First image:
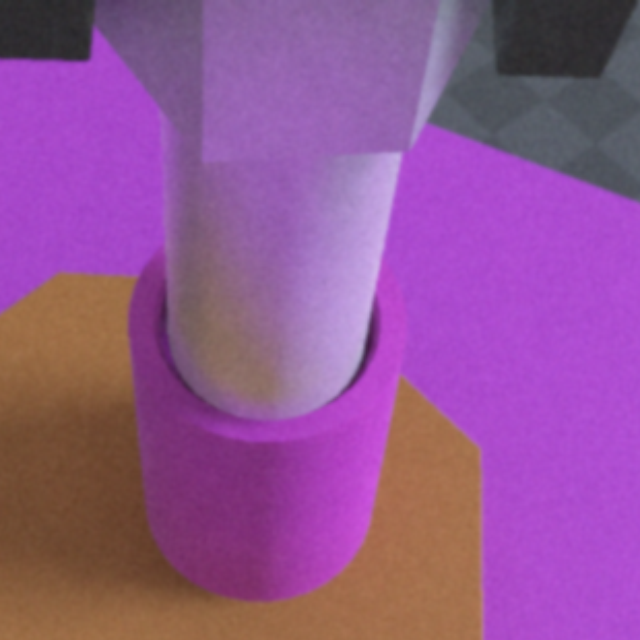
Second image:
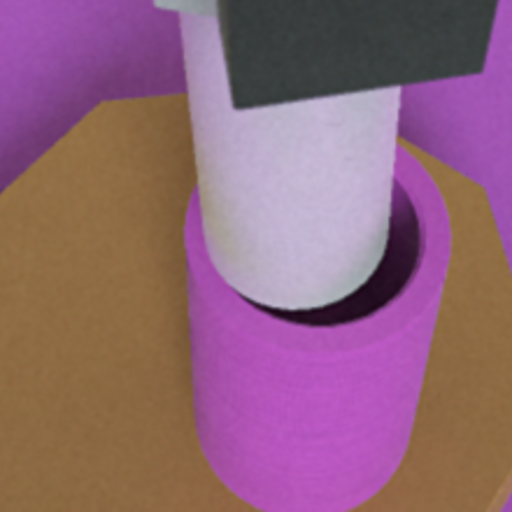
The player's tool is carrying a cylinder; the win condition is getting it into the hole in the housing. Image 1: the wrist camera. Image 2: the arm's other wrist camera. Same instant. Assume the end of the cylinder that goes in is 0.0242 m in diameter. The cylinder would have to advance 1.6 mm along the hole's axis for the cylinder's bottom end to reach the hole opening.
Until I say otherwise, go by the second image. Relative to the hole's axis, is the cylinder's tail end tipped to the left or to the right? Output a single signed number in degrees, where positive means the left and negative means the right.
2
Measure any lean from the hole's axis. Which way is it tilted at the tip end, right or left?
right
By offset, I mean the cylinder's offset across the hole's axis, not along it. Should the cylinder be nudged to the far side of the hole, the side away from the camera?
Yes
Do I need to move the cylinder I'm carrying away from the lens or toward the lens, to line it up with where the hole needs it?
I need to move it away from the lens.
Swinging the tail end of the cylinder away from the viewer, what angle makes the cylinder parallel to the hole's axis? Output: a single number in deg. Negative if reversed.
1
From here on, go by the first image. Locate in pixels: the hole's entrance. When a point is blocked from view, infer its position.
(267, 318)
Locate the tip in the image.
(266, 332)
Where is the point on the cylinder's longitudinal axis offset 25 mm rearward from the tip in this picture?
(275, 219)
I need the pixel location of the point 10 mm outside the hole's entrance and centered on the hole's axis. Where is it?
(269, 273)
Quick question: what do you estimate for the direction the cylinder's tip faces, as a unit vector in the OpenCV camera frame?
[0.00, 0.40, 0.92]
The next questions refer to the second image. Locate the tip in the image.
(295, 222)
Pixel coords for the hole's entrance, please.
(318, 226)
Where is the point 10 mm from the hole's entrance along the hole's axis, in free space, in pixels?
(321, 182)
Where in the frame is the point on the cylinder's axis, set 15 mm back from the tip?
(295, 156)
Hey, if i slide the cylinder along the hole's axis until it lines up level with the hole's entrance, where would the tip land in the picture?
(295, 229)
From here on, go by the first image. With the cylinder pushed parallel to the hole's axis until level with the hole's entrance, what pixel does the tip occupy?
(266, 339)
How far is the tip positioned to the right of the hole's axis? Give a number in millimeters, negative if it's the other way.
0.0
